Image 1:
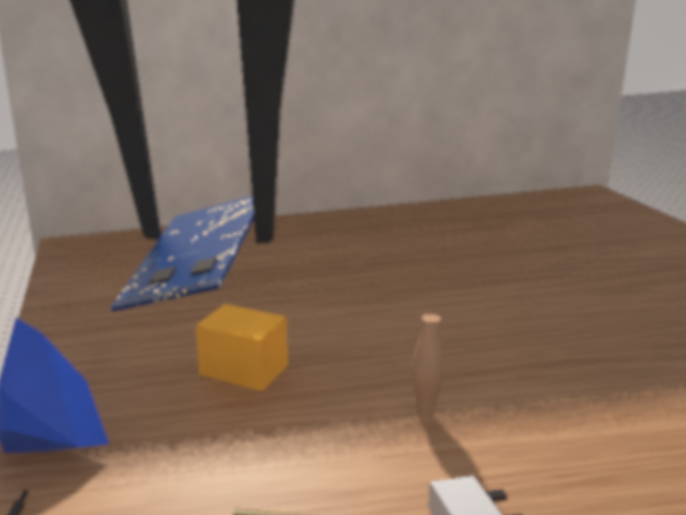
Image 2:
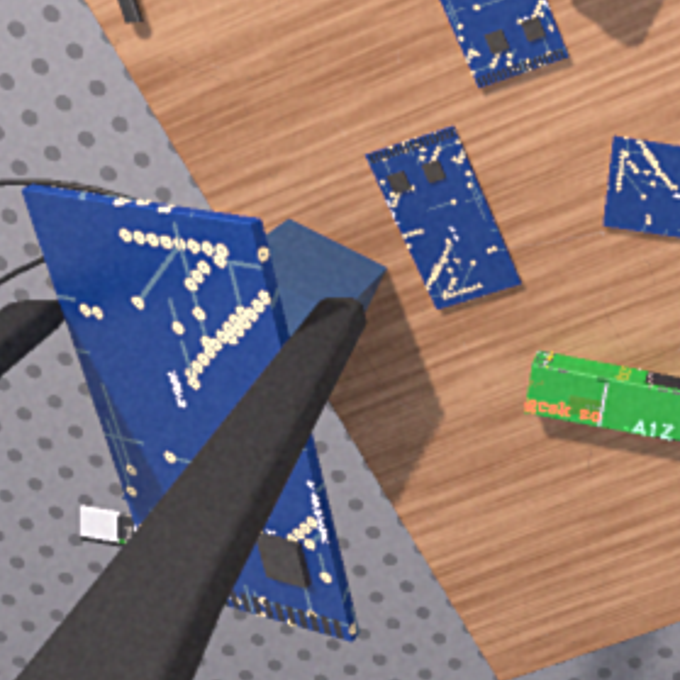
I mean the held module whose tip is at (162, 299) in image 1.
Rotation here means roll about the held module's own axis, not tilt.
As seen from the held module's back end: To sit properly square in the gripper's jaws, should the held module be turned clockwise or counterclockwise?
counterclockwise
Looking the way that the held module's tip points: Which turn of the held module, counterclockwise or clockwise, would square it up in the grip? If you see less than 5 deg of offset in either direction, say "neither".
counterclockwise
